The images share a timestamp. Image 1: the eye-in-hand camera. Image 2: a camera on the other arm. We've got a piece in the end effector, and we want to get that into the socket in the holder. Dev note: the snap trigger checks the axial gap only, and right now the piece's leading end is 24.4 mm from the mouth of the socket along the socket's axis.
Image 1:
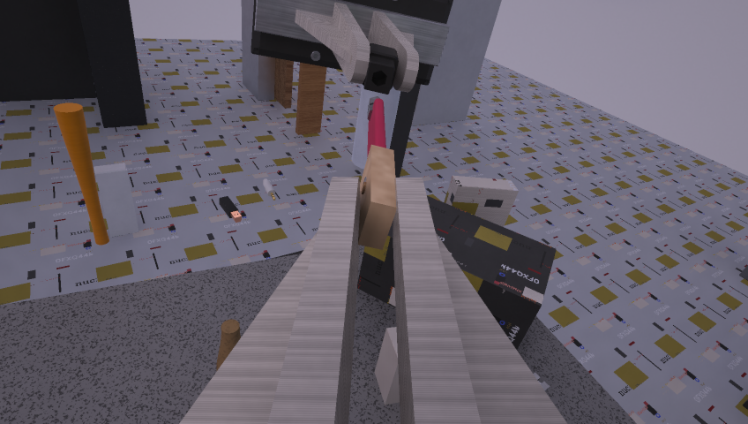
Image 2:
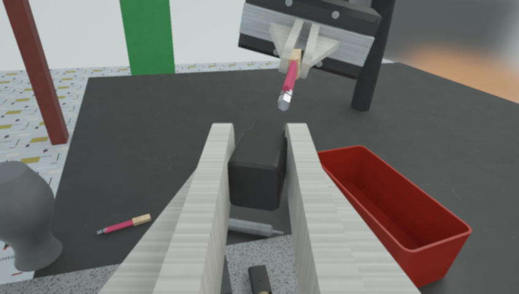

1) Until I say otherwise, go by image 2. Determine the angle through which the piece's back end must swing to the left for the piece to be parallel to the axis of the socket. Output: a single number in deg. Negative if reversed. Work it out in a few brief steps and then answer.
Tip at (283, 105)
50 mm back along its center line: (294, 64)
If it were straight, that would be at (295, 65)
The difference has a component of 1.1 px to the left
At about 2.0 px/mm, that's 1.1 / 2.0 = 0.6 mm
Its back end leans asin(0.6 / 50) = 1° that way, so its tip points to the right
Answer: -1
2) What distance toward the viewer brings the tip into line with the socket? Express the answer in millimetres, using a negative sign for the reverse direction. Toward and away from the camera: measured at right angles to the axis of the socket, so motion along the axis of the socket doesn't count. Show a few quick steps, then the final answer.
Image 2: tip at (283, 105), socket at (270, 135)
Image 1: tip at (375, 103), socket at (379, 78)
Let g be the gap along the axis, d the offset away from image 2's camera, and s the offset to the right in image 2
s ≈ 1.1 mm
In image 2 it looks 11.7 mm out along the axis: 0.51 g - 0.86 d + 0.01 s = 11.7
In image 1 it looks 7.0 mm out along the axis: 0.25 g + 0.97 d + 0.02 s = 7.0
Solving: g = 24.4 mm, d = 0.9 mm
Answer: 0.9
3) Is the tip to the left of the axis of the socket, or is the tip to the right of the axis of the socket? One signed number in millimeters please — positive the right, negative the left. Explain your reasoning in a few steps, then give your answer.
Tip at (283, 105), socket at (270, 135)
Gap along the axis ≈ 24.4 mm
Pushed straight in, it lands at (273, 139)
Its miss has a component of 3.7 px to the right
Scale that way ≈ 3.49 px/mm
Offset = 3.7 / 3.49 = 1.1 mm
Answer: 1.1
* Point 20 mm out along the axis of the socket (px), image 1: (379, 95)
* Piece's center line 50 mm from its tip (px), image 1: (376, 185)
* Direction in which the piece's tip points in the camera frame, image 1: [0.00, -0.53, 0.85]
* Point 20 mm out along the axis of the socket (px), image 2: (279, 106)
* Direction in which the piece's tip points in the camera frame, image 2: [-0.18, 0.52, -0.83]
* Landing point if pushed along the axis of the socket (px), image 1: (376, 81)
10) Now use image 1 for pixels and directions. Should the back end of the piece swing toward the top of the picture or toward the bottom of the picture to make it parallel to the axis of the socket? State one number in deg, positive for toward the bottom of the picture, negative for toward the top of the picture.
0
